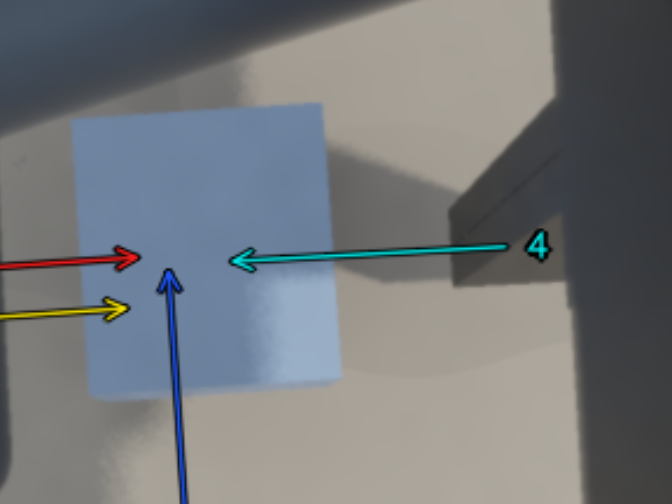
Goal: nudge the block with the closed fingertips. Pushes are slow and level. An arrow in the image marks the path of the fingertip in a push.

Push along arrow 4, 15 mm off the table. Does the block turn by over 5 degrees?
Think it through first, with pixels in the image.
The push goes from (505, 246) to (233, 261).
In the image, it goes mostly left.
The center of mass is at (207, 261).
The push's line passes through the center of mass.
Pushing left, through the center of mass, slides it with almost no turn.
Answer: No.
